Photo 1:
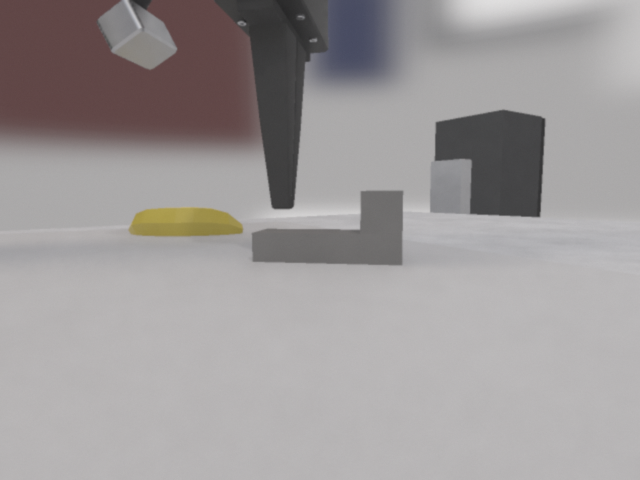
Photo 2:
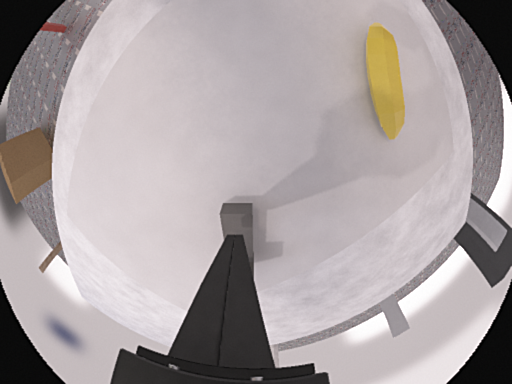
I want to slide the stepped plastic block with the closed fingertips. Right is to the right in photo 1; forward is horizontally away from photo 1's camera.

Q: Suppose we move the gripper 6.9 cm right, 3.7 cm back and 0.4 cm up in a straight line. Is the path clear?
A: No
